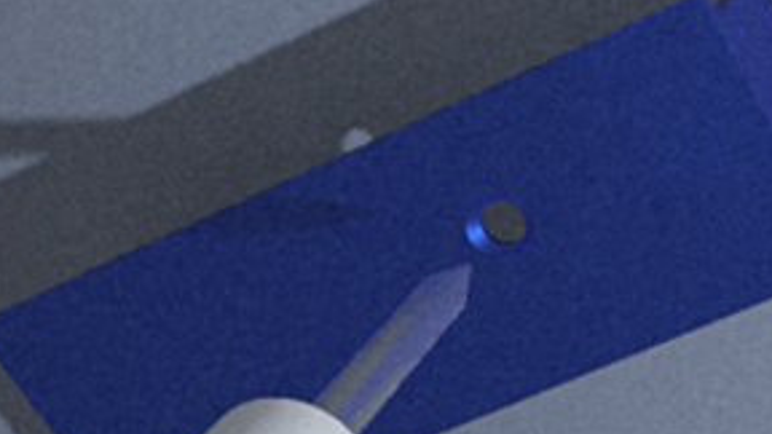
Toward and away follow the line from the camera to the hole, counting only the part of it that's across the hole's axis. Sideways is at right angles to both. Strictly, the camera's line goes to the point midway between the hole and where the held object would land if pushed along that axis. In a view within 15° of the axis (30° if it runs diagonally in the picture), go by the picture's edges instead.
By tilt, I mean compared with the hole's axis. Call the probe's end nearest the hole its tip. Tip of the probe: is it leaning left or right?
Left.

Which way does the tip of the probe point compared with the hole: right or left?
Left

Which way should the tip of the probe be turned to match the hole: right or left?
Right

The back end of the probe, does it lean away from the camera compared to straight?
No

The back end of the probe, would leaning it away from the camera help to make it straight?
Yes

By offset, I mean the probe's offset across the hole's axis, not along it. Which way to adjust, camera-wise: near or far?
Far.
